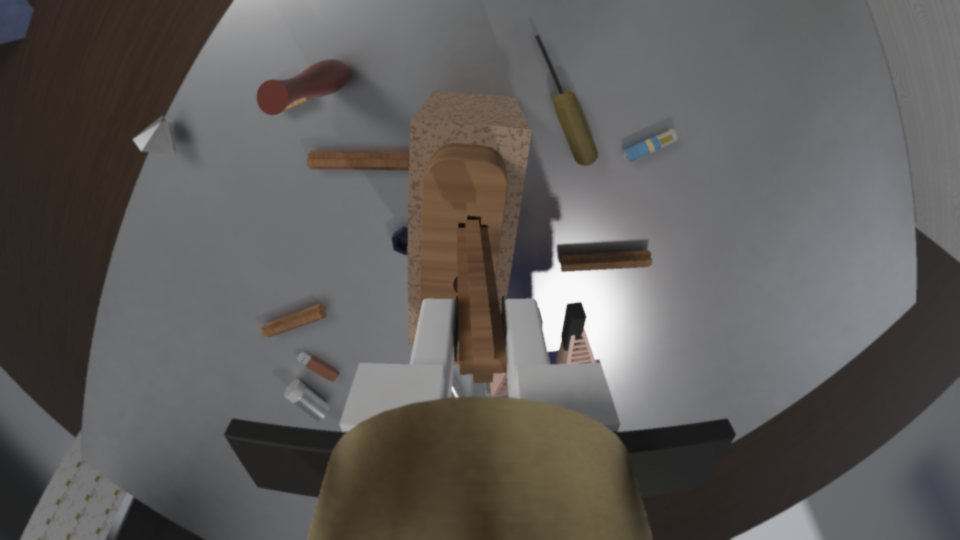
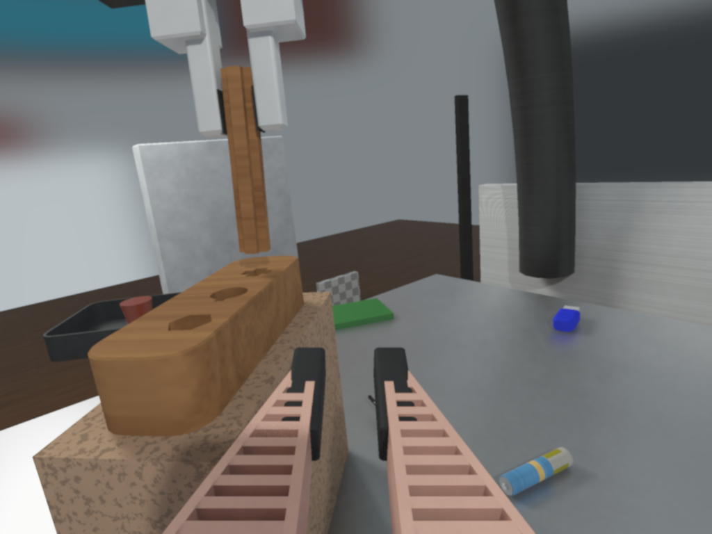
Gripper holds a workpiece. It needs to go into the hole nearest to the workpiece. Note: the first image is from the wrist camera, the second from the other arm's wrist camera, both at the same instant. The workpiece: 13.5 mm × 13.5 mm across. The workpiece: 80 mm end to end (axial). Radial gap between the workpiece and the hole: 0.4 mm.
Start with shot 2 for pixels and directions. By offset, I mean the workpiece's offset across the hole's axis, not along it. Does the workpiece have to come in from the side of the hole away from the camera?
Yes

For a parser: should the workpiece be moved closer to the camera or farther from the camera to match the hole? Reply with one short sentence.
It should be moved closer to the camera.

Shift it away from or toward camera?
Toward

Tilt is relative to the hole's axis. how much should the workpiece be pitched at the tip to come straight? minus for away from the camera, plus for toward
+2°

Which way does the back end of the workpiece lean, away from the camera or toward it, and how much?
Toward the camera, 2 degrees.

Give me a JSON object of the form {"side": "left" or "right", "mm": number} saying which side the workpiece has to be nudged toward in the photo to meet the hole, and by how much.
{"side": "left", "mm": 1}

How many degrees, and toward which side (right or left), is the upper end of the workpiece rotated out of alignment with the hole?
3° to the right

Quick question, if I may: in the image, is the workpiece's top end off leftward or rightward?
It is off 3° rightward.

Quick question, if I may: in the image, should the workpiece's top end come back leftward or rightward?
It should come back 3° leftward.
